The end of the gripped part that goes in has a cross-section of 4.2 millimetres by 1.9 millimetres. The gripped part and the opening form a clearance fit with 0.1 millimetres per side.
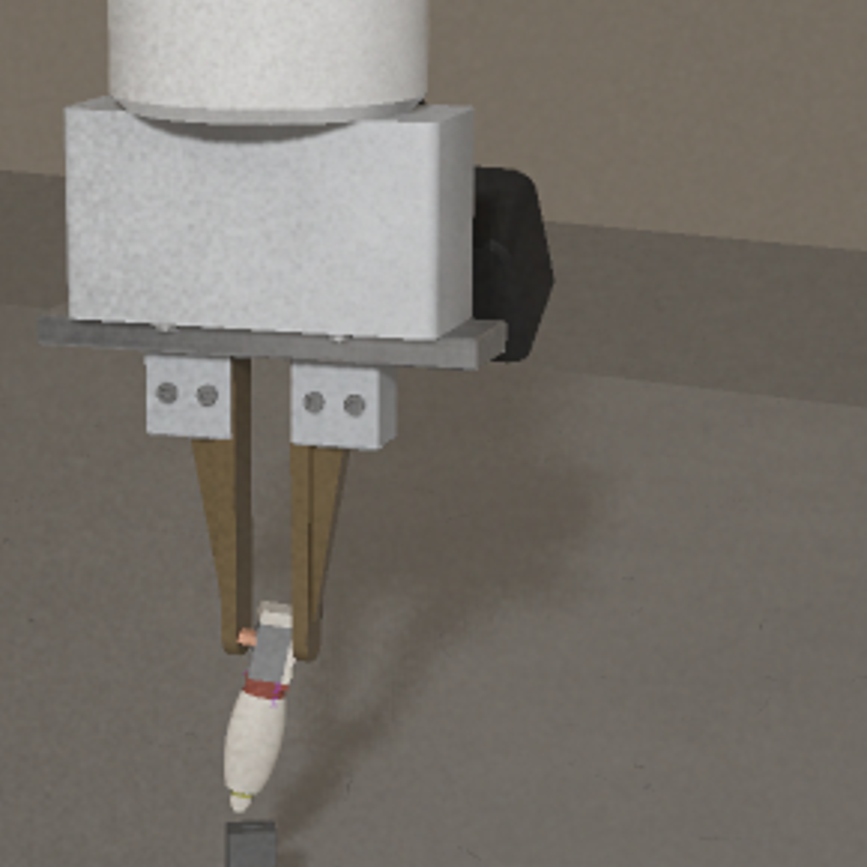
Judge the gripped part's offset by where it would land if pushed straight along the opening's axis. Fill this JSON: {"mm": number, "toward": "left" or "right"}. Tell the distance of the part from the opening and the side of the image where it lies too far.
{"mm": 2, "toward": "left"}

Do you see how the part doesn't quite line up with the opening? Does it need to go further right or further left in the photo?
It needs to go further right.

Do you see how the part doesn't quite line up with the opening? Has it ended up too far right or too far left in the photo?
It's ended up too far left.

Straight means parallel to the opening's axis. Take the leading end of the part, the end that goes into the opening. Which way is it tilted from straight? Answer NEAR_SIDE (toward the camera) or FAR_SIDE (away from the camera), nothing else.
FAR_SIDE

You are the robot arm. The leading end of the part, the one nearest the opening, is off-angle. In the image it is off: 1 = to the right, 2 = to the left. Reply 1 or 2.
2

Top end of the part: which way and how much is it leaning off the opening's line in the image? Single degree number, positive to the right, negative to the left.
11°
